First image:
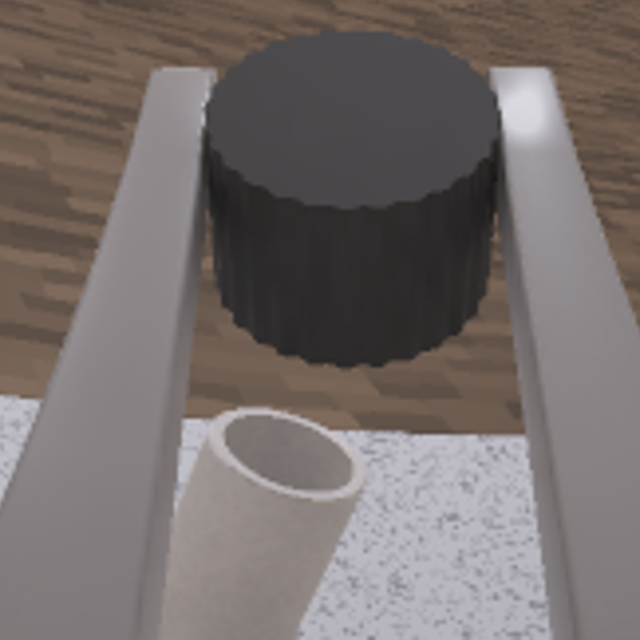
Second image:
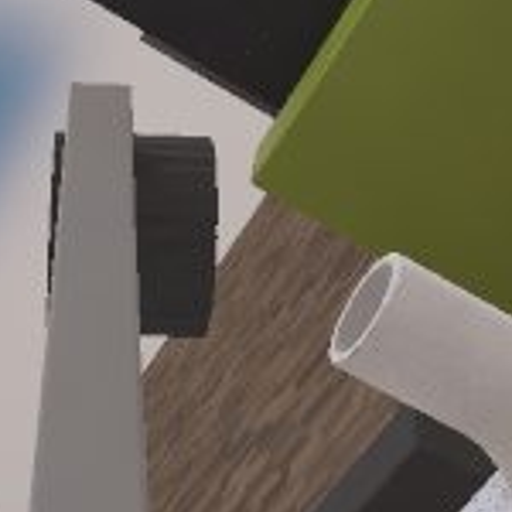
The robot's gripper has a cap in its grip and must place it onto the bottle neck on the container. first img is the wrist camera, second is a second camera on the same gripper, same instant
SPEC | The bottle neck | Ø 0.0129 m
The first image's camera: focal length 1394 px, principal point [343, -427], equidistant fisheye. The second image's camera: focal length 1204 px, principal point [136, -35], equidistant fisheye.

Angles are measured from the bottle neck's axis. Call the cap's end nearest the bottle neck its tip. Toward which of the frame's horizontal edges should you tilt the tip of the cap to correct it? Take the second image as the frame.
Toward the bottom edge
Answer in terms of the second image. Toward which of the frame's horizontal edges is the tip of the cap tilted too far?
Toward the top edge
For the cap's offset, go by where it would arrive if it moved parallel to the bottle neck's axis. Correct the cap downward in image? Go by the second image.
No
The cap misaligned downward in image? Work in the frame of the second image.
Yes
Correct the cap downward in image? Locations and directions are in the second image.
No
